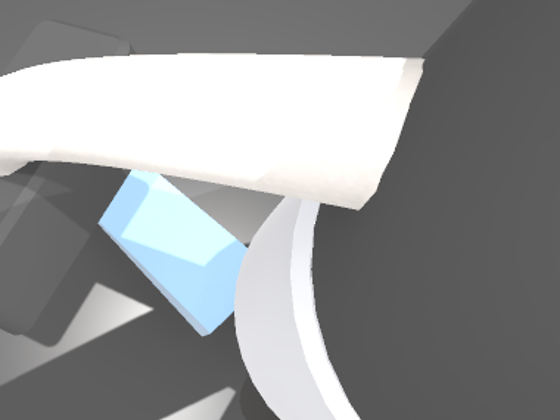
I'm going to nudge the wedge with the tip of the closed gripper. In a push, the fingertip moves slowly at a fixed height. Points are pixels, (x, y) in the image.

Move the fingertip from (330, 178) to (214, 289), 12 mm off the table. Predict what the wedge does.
It slides, and turns clockwise by about 40° (seen from above).
